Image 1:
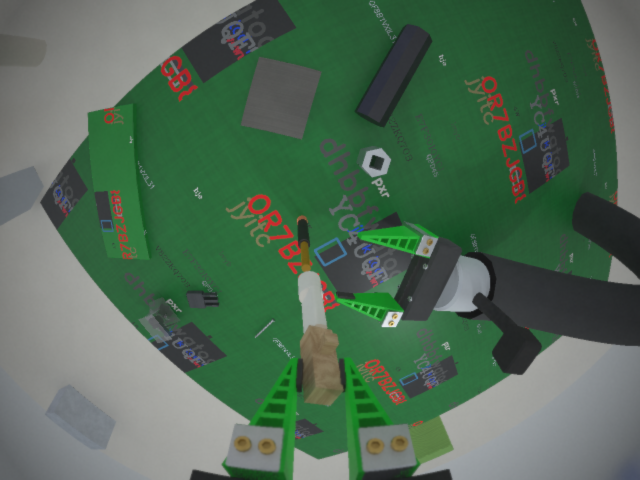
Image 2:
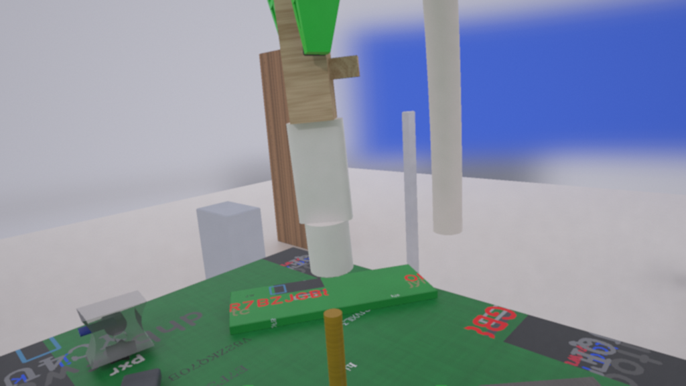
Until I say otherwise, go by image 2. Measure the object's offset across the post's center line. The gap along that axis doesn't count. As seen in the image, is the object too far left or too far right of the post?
Too far right

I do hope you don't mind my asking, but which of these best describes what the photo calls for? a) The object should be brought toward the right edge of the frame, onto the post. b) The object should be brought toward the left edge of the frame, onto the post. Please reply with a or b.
b

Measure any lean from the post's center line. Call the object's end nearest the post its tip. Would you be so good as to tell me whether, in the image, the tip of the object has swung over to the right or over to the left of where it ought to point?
It has swung 2° over to the right.

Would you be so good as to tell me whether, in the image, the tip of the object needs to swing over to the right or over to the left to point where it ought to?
It needs to swing 2° over to the left.
